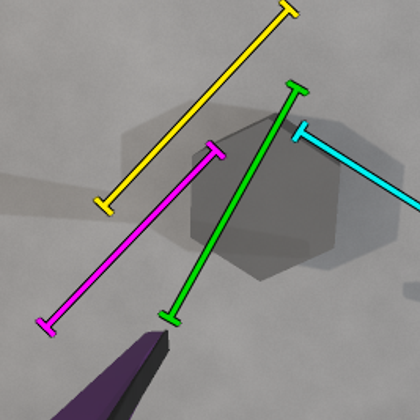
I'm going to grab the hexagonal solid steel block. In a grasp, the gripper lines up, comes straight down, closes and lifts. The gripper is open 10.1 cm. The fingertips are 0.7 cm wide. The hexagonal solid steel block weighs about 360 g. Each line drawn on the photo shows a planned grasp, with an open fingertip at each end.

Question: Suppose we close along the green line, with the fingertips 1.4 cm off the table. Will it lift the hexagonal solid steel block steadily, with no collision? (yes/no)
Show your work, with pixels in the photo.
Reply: Open fingertips: (169, 318) and (297, 87)
Way in: clear.
The fingers overlap it by 0.5 cm from their tips.
Width at the pads: 5.1 cm
Once gripped, the pads press on it head-on.
Weight: about 360 g
Center of mass: (268, 194), 1.0 cm horizontally from the middle of where it's gripped
The pads can hold that.
Answer: yes
